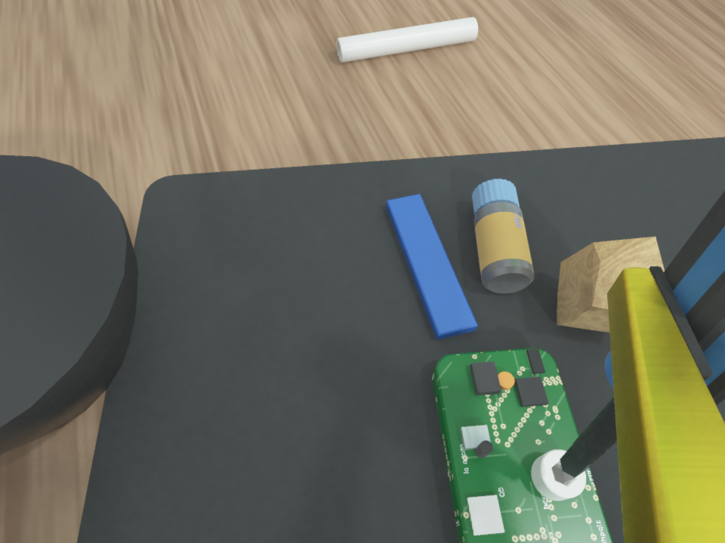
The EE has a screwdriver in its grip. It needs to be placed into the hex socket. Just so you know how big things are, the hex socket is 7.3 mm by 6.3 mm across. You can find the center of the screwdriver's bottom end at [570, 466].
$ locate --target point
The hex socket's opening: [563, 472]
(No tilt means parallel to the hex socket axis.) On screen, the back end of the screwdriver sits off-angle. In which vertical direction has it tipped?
Up

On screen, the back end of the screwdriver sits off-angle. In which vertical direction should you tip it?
Down

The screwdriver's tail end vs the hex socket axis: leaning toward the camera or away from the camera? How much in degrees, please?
6° away

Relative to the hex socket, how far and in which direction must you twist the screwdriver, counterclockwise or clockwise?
Twist it 6° counterclockwise.

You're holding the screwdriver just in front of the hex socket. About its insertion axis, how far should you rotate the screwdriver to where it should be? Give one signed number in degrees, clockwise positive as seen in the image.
-6°

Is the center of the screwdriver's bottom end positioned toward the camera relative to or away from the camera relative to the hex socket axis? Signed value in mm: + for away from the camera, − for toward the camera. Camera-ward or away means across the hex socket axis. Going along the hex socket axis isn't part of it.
-3

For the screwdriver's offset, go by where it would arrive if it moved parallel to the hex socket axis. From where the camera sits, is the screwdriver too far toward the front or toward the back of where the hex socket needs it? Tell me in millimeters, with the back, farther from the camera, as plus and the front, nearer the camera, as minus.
-3 mm
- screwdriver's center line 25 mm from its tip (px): [608, 426]
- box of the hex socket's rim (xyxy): [552, 461, 574, 485]
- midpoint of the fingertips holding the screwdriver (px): [707, 279]
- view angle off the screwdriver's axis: 33°
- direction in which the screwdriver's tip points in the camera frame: [-0.05, 0.70, 0.72]
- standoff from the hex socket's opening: 13 mm
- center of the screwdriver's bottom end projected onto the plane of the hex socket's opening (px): [554, 472]
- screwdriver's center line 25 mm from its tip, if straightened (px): [612, 448]
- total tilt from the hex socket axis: 13°
